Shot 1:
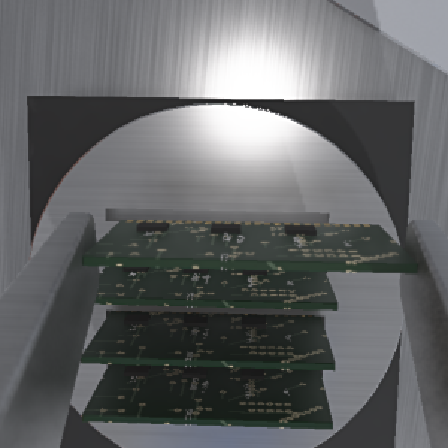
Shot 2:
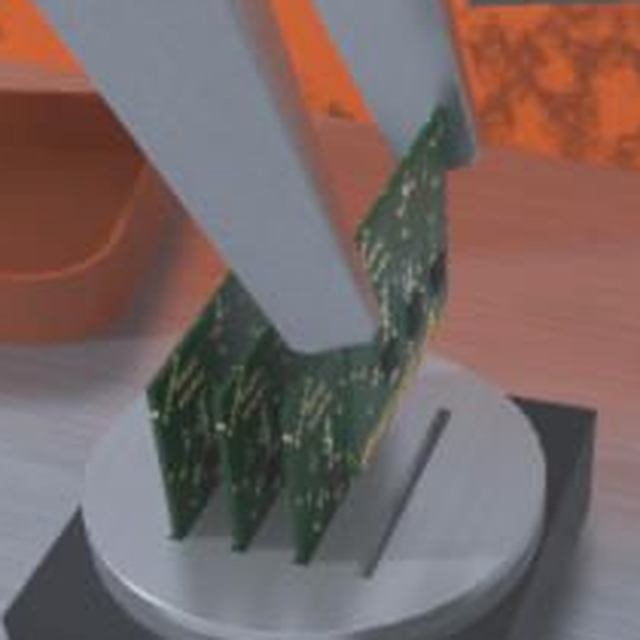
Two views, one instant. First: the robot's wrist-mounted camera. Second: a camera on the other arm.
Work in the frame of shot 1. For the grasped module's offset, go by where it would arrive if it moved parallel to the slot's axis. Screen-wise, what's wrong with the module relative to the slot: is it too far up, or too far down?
It's too far up on the screen.

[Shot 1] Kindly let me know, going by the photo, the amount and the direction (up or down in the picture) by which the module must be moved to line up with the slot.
Down, 2.6 mm
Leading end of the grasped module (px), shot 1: (249, 225)
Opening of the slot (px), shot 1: (216, 216)
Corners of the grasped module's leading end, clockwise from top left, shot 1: (125, 219), (375, 224), (375, 232), (125, 226)
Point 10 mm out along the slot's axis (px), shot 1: (214, 223)
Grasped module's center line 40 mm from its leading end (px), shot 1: (248, 264)
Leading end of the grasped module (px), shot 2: (402, 389)
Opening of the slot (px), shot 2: (406, 488)
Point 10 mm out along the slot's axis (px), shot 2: (405, 448)
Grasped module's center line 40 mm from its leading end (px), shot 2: (394, 184)
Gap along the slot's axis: 0.0301 m
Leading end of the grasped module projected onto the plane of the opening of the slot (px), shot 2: (407, 516)
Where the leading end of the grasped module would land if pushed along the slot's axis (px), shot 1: (249, 206)
